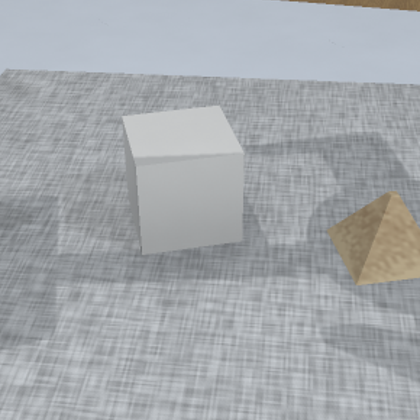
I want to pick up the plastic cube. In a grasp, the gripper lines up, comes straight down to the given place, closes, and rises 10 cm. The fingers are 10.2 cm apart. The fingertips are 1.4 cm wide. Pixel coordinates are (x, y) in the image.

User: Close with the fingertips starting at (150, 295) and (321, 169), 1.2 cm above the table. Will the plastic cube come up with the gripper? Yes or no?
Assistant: No
